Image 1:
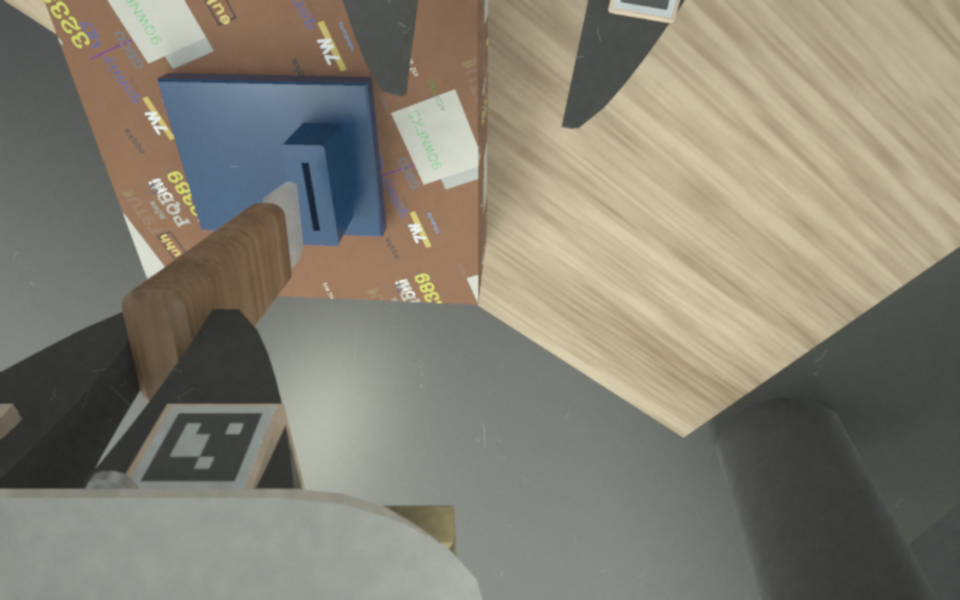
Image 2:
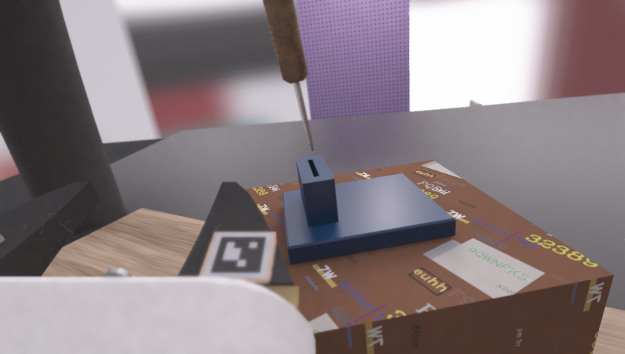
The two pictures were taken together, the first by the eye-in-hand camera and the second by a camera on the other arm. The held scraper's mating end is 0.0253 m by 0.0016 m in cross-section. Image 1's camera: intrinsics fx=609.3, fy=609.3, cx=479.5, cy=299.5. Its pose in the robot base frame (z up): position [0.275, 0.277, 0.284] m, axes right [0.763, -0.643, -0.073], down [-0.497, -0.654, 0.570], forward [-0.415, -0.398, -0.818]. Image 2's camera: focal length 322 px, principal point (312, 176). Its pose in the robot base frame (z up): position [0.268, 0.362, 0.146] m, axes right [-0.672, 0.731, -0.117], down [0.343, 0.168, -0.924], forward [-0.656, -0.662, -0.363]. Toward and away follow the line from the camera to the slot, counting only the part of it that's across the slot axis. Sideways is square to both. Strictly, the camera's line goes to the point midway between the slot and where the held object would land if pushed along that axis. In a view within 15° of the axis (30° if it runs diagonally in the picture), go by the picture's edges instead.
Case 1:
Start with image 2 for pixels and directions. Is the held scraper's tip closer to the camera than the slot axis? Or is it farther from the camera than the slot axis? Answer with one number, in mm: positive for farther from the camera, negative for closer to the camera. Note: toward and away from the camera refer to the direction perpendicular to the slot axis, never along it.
-0.4
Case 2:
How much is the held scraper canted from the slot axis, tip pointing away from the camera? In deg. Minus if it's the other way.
13.9
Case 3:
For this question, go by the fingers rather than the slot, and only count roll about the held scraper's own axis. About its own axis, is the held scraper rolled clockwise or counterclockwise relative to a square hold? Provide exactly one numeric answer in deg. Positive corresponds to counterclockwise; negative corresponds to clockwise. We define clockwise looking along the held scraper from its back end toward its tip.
-0.2
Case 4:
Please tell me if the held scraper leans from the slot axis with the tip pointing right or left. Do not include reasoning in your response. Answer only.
right
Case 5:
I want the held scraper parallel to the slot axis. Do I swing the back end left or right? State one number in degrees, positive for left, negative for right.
-5.1
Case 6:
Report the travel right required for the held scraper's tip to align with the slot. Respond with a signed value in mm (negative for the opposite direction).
0.2
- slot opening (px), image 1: (311, 197)
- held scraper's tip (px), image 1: (298, 215)
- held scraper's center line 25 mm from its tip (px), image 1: (278, 235)
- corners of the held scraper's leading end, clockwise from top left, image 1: (294, 184), (296, 184), (303, 245), (300, 245)
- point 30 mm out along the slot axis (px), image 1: (282, 239)
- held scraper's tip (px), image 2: (309, 140)
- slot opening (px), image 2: (313, 167)
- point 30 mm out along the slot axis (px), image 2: (305, 108)
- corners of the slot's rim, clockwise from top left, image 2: (307, 160), (312, 159), (319, 176), (313, 176)
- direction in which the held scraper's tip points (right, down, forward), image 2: [0.19, 0.80, 0.57]
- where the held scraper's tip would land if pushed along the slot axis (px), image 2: (312, 167)
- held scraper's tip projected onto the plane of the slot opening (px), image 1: (311, 197)
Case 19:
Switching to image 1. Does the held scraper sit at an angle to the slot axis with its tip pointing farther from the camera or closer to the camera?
farther
